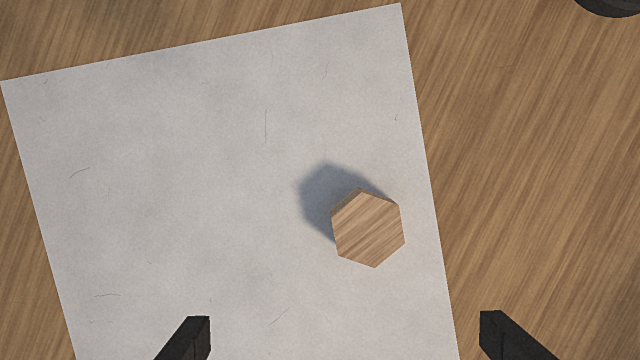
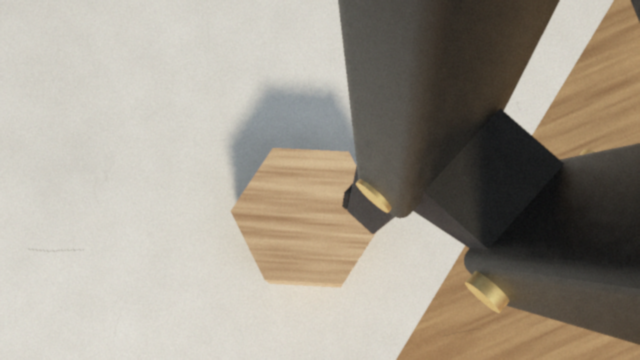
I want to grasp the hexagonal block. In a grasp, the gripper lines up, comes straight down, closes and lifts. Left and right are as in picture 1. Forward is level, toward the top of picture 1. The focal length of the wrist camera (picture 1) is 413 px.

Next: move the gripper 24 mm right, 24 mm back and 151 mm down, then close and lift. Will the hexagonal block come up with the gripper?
No

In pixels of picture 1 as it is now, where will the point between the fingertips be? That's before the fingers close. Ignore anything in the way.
(362, 260)

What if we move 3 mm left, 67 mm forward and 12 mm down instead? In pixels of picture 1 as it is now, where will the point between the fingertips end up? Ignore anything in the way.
(336, 120)

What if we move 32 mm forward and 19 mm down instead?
(341, 219)

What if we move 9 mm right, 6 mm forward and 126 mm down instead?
(343, 224)
